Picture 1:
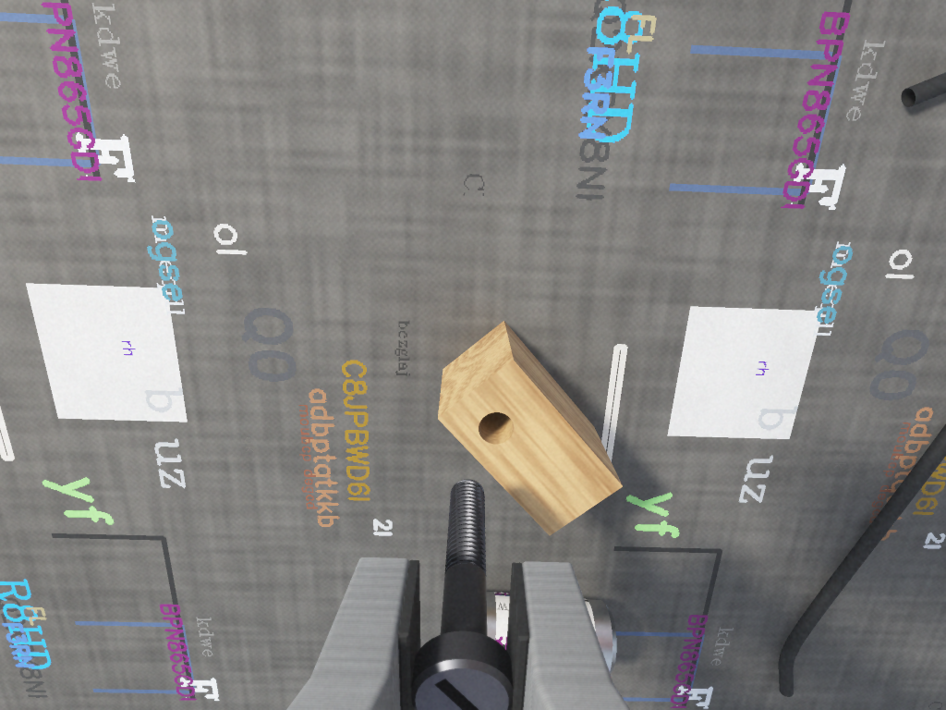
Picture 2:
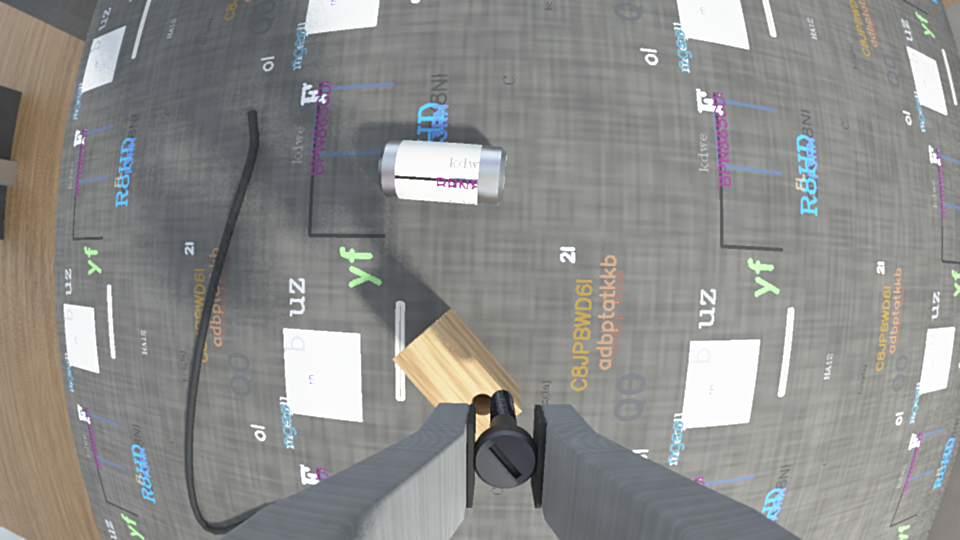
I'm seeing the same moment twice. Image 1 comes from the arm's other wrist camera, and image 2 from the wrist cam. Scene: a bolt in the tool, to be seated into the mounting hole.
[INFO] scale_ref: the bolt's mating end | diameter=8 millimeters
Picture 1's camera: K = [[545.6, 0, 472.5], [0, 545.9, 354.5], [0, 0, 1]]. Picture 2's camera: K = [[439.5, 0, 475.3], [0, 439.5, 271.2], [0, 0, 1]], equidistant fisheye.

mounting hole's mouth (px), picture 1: (496,428)
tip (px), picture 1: (467,492)
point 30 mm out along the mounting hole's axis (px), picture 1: (504,496)
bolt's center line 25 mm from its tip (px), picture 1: (465,572)
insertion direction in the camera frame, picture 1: [-0.01, -0.34, 0.94]
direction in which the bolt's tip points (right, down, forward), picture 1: [0.01, -0.37, 0.93]
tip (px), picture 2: (502,400)
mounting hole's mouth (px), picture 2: (482,404)
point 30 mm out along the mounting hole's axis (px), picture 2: (478,434)
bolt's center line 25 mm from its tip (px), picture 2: (503,424)
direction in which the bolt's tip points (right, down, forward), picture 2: [0.04, 0.00, 1.00]
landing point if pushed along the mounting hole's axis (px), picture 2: (502,385)
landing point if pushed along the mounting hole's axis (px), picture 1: (467,454)
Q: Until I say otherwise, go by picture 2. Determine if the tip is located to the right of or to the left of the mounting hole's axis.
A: right
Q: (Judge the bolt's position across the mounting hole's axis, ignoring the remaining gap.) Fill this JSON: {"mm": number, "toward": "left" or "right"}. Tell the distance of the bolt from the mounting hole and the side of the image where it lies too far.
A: {"mm": 6.8, "toward": "right"}
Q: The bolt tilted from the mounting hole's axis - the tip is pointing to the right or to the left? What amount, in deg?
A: 1° left
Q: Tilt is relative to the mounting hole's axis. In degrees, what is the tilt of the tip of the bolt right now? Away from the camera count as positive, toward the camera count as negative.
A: +2°
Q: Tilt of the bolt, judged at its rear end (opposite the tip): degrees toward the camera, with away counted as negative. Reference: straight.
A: 2°
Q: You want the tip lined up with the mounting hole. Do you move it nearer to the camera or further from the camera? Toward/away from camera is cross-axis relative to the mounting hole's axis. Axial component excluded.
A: further
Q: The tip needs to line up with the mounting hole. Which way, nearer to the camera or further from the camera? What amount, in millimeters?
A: 8.2 mm further
